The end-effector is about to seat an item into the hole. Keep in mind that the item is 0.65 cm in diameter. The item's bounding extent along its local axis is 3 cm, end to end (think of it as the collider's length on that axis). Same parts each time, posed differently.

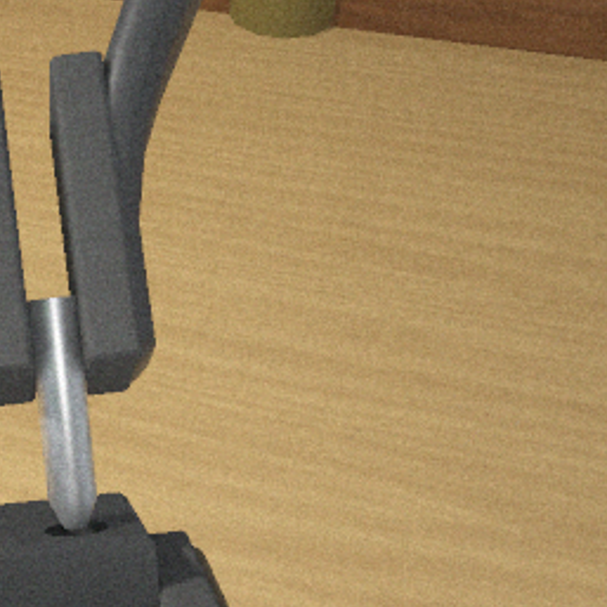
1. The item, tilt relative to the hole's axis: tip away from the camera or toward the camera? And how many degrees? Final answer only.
0 degrees
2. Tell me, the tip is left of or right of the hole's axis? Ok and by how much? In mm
0.0 mm
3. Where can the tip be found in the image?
[75, 526]
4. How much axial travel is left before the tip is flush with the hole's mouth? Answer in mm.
0.2 mm

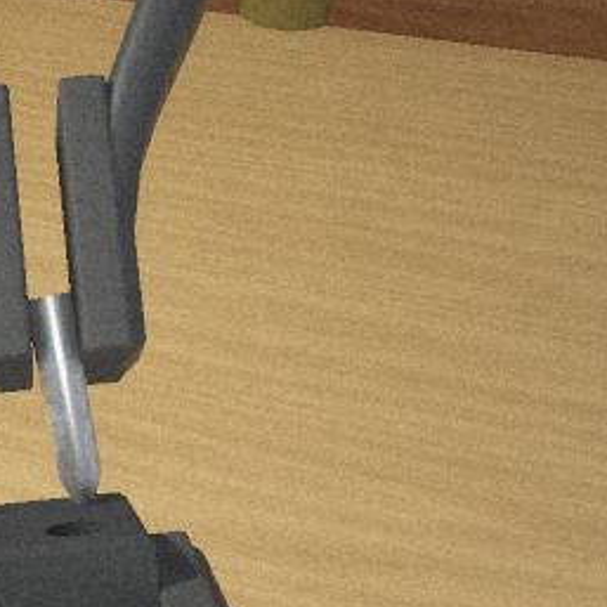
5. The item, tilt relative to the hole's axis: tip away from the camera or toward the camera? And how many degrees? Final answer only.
0 degrees
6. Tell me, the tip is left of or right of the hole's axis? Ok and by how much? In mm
right, 1.5 mm
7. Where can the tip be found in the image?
[84, 501]
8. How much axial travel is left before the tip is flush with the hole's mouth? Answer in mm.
0.5 mm

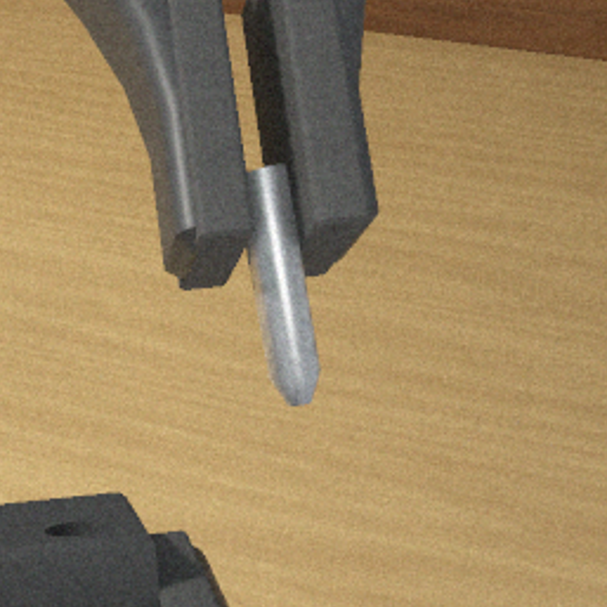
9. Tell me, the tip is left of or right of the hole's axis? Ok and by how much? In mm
right, 29.9 mm
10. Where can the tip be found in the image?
[299, 403]
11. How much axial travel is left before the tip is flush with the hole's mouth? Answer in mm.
13.1 mm

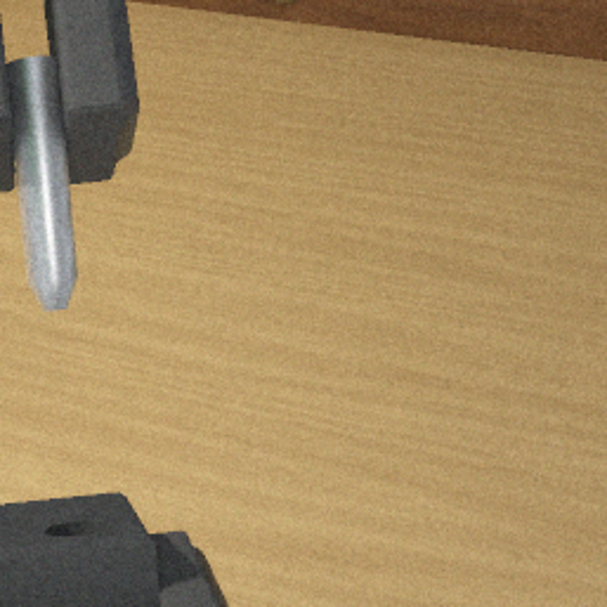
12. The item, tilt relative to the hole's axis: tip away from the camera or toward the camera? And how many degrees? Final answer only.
0 degrees
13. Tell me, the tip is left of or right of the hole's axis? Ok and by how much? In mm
0.0 mm
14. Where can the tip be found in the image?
[55, 310]
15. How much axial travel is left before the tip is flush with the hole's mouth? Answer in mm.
28.5 mm

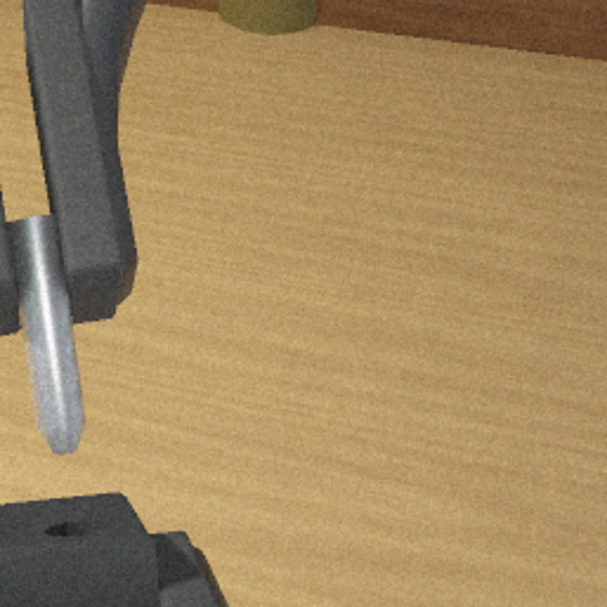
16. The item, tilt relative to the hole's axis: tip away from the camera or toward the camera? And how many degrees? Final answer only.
toward, 1 degree
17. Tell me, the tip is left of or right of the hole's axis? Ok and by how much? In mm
left, 0.4 mm
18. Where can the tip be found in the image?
[65, 452]
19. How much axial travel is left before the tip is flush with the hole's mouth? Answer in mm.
10.2 mm

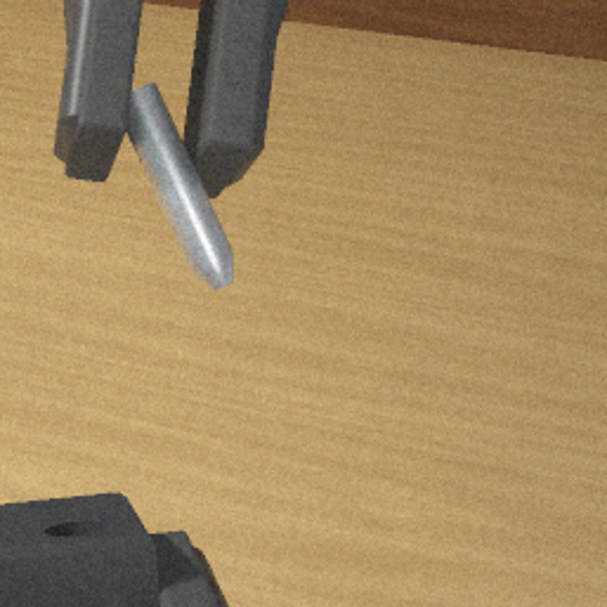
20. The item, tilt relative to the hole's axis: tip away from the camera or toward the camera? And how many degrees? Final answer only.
toward, 3 degrees
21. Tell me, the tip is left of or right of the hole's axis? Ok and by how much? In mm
right, 22.6 mm
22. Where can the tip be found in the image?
[223, 286]
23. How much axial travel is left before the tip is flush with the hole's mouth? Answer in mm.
28.9 mm
